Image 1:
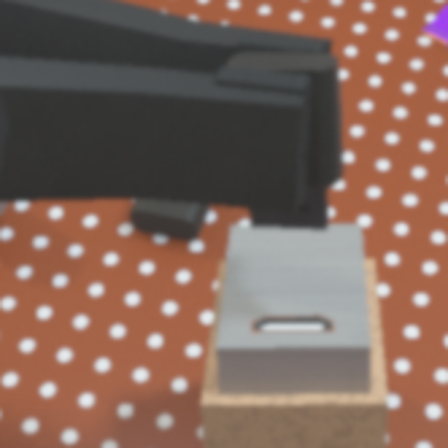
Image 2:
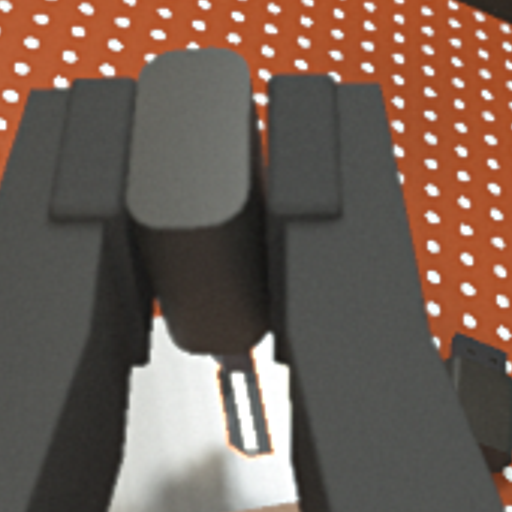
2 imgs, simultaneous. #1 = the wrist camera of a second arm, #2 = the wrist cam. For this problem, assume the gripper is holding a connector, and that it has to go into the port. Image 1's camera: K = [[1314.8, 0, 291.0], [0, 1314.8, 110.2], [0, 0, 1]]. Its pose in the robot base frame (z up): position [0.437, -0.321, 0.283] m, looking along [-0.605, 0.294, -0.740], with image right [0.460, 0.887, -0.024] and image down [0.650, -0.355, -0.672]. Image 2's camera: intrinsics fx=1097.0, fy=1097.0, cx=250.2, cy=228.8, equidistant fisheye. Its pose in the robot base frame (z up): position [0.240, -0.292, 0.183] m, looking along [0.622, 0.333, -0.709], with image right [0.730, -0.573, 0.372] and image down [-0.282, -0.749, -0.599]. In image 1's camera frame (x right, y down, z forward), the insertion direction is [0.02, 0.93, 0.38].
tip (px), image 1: (290, 224)
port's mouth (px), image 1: (292, 323)
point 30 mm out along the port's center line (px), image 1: (289, 177)
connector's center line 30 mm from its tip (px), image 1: (282, 64)
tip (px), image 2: (232, 314)
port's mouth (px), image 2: (243, 403)
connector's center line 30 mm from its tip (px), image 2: (191, 136)
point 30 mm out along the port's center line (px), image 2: (223, 267)
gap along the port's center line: 21 mm
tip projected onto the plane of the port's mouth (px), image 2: (244, 402)
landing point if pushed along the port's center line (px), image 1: (292, 324)

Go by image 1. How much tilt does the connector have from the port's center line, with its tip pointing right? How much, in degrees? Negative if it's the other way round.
+1

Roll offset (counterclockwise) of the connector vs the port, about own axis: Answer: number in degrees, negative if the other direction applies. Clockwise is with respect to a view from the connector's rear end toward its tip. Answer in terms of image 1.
-11

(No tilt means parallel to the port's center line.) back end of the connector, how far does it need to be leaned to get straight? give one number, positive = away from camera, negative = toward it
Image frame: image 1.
-3°

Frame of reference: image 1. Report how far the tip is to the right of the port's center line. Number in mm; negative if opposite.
0
